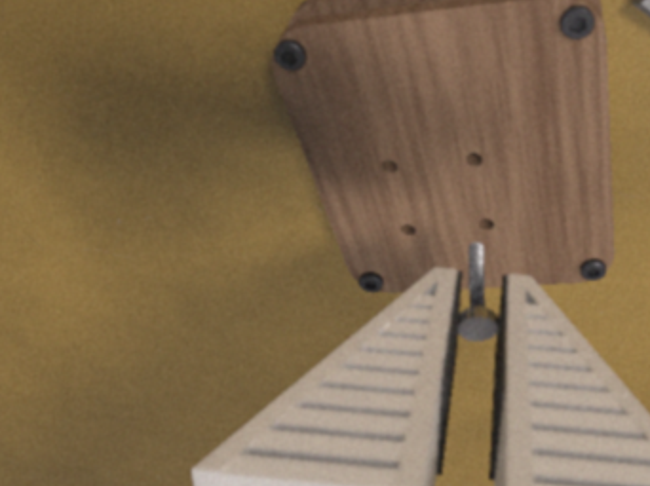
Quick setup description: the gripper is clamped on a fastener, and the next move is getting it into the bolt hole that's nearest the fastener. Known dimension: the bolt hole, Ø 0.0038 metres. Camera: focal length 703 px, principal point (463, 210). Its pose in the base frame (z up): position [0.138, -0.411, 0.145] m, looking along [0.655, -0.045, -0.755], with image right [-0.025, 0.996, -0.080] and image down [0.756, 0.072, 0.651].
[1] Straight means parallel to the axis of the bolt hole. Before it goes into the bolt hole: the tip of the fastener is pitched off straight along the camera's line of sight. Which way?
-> Toward the lens
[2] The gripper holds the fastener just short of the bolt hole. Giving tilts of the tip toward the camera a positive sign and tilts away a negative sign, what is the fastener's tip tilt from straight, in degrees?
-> +3.0°
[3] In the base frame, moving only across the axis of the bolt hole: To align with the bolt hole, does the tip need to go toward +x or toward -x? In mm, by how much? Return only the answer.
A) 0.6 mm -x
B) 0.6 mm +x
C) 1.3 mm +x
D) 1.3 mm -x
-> C
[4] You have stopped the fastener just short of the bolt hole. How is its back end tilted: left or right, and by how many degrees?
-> Right, 5.2°
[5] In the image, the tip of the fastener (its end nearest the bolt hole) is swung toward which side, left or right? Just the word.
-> left
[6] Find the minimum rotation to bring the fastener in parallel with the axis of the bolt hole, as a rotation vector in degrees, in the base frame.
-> [5, -3, 0]
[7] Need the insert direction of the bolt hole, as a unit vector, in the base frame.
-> [0.00, 0.00, -1.00]
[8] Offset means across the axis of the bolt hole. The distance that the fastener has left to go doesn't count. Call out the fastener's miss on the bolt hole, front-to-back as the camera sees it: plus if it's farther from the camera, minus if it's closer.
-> -1.4 mm
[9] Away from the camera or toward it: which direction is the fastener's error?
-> Toward the camera.
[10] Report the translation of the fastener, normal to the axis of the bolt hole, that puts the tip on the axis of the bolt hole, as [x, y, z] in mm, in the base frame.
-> [1.3, -2.4, 0.0]
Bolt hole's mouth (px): (473, 160)
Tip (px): (475, 246)
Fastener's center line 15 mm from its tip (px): (477, 308)
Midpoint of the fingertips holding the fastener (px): (479, 314)
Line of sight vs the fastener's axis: 47.1 degrees
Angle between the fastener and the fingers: 18.2 degrees
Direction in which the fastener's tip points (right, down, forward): [-0.01, -0.70, 0.72]
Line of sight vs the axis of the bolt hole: 36.8 degrees
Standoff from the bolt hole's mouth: 29.8 mm
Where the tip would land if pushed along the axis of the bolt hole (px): (484, 156)
